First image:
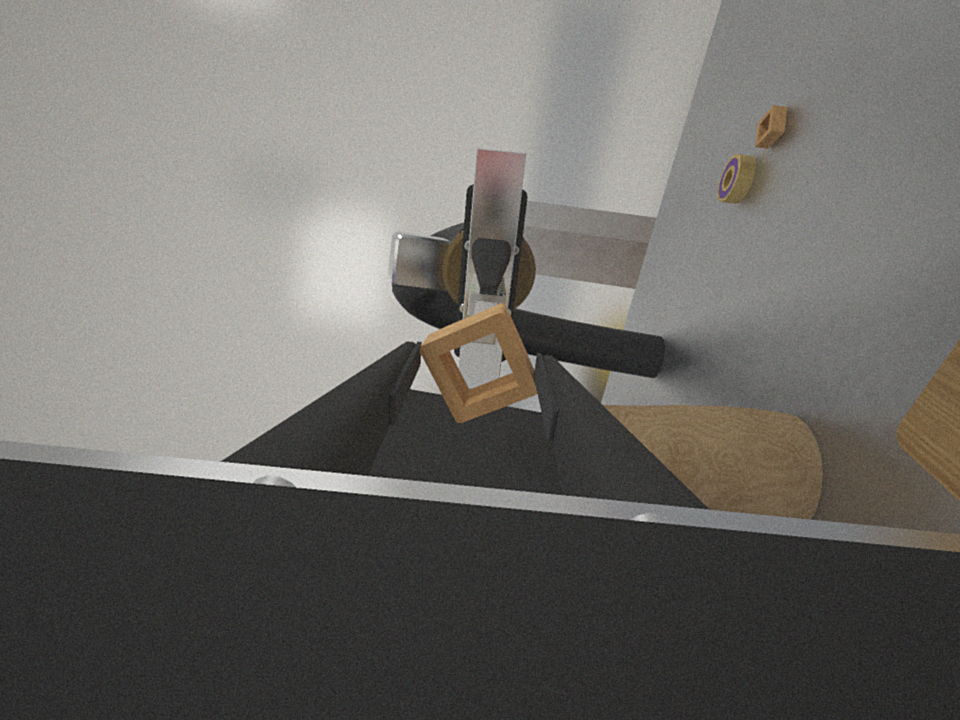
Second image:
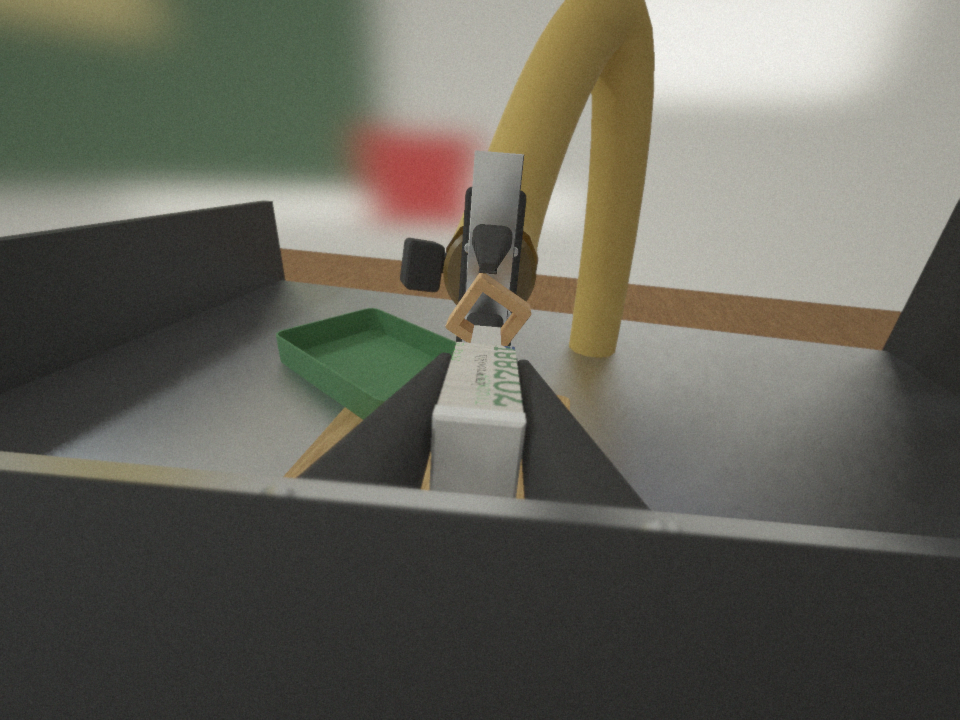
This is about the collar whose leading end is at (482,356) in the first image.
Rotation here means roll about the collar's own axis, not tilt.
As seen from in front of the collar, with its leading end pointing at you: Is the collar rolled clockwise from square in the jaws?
Yes
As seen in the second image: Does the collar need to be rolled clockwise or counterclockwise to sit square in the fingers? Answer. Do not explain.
Counterclockwise
